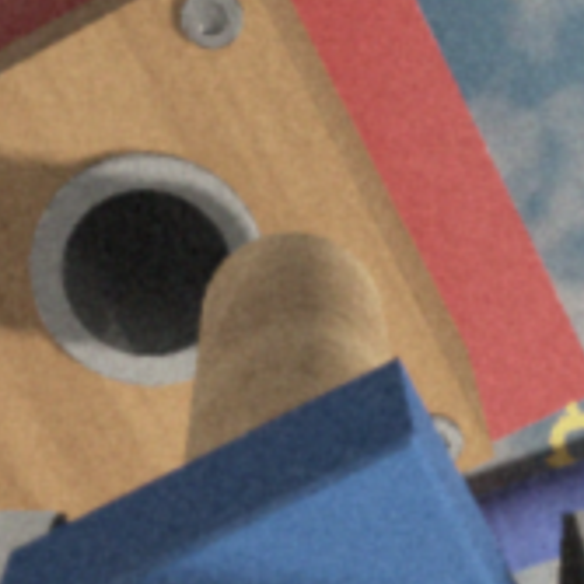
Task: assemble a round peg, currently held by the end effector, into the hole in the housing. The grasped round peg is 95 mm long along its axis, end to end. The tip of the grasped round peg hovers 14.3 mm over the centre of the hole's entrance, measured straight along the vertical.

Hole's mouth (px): (147, 274)
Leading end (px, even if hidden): (292, 315)
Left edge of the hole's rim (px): (62, 258)
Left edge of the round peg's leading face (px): (222, 302)
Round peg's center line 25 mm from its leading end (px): (294, 387)
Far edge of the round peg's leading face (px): (279, 382)
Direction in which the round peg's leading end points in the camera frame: [-0.02, -0.39, 0.92]
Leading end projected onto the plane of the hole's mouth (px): (293, 281)
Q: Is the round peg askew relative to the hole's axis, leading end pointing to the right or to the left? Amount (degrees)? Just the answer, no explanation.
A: 1.1 degrees left
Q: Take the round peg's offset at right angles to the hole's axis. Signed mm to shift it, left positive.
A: 17 mm
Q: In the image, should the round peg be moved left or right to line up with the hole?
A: Left
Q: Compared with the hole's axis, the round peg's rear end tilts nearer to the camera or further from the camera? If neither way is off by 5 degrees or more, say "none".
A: none
